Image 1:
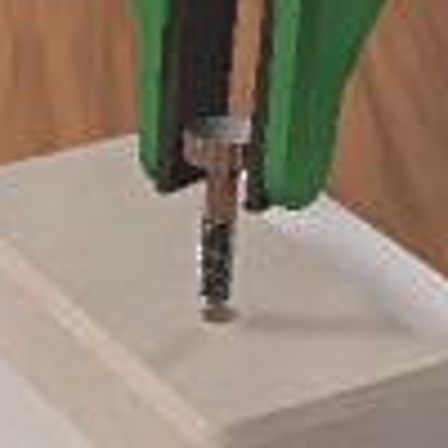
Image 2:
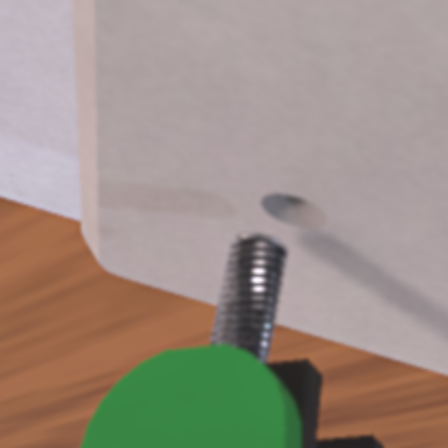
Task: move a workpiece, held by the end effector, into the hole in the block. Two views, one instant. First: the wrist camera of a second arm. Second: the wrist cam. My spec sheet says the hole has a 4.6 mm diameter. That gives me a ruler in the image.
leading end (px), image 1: (213, 298)
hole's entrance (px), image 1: (220, 314)
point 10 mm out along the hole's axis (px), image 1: (221, 236)
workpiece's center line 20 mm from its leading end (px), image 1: (226, 130)
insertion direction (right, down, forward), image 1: [0.04, 0.84, 0.54]
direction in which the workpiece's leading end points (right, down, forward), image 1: [-0.03, 0.89, 0.45]
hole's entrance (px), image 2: (294, 211)
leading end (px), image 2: (260, 245)
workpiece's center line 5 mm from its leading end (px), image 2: (247, 311)
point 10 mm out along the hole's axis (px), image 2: (251, 343)
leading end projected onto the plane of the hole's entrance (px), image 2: (271, 210)
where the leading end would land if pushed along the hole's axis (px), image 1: (213, 320)
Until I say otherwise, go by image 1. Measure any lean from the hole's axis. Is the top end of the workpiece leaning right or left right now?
Right
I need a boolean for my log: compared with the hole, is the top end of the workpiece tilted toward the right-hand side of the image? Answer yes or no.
yes
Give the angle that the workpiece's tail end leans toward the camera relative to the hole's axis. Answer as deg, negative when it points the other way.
-7
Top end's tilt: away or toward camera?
away
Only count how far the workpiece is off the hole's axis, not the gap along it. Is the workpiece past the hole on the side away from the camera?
No
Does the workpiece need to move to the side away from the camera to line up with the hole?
Yes
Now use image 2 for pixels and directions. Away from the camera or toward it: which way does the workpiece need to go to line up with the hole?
toward
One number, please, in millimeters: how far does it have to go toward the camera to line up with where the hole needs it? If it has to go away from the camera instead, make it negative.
+0.9 mm
